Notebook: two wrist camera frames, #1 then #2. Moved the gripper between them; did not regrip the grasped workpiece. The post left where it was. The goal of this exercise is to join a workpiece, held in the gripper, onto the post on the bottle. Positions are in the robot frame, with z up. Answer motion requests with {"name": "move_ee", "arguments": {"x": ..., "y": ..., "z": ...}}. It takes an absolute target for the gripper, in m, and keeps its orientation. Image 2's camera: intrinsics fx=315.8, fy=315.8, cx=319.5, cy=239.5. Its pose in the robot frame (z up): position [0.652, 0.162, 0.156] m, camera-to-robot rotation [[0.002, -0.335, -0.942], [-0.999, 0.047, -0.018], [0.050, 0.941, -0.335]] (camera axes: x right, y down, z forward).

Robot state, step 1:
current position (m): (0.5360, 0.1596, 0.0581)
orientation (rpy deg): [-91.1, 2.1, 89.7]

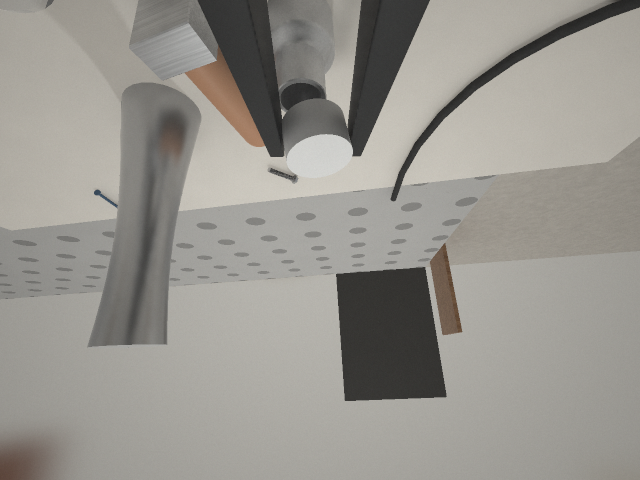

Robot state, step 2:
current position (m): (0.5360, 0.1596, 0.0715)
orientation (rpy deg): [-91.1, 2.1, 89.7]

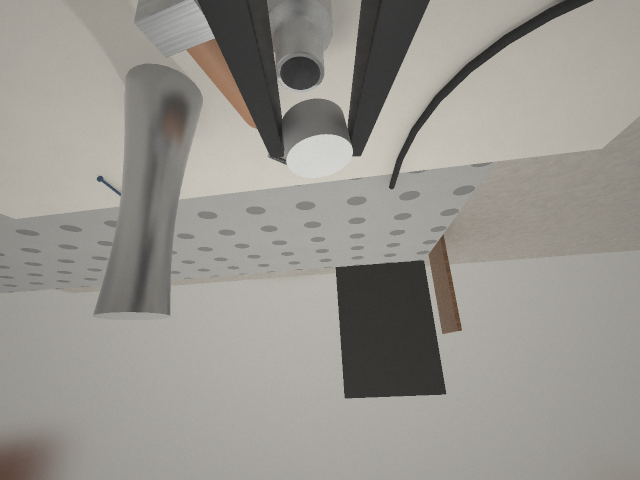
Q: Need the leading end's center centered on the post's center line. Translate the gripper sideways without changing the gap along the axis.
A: {"name": "move_ee", "arguments": {"x": 0.5414, "y": 0.1639, "z": 0.0715}}

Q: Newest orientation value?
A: [-91.1, 2.1, 89.7]
